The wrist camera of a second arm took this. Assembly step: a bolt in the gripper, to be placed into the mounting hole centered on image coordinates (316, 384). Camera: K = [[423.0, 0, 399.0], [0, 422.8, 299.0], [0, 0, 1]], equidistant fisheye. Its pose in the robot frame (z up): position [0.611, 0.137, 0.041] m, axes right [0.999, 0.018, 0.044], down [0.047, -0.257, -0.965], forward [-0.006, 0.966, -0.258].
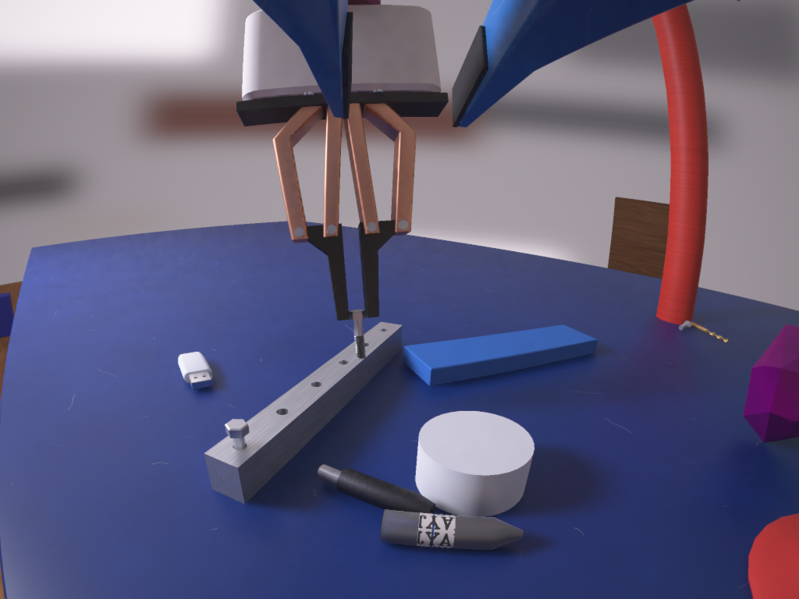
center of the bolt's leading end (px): (361, 358)
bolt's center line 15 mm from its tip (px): (358, 328)
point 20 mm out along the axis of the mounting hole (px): (315, 346)
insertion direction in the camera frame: [-0.04, 0.97, 0.26]
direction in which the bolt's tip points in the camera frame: [0.06, 0.99, 0.14]
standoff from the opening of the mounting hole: 10.6 mm
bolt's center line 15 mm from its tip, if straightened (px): (361, 329)
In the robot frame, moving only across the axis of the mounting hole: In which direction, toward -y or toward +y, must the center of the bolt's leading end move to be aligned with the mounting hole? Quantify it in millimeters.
-y, 11.3 mm
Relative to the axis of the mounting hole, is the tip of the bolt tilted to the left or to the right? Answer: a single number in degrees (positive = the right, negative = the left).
5
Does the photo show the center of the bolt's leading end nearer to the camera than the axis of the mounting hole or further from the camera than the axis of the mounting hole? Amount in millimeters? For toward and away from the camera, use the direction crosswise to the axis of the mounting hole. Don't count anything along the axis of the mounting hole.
further, 8.0 mm
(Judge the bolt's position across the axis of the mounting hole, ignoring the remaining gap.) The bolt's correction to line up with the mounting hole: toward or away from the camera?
Toward
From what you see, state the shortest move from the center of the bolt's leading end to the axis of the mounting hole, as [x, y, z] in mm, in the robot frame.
[-20.4, -11.3, 0.0]
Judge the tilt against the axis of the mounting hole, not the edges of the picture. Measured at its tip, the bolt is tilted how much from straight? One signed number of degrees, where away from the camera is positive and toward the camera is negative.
-8°
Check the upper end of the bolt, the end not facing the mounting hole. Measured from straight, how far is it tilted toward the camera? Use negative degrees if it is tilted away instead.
-8°
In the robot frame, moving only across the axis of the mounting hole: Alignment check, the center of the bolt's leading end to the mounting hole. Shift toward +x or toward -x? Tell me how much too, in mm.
-x, 20.4 mm
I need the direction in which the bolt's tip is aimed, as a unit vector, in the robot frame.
[0.11, -0.12, -0.99]
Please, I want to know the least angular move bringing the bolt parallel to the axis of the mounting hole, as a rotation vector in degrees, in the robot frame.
[7, 6, 0]
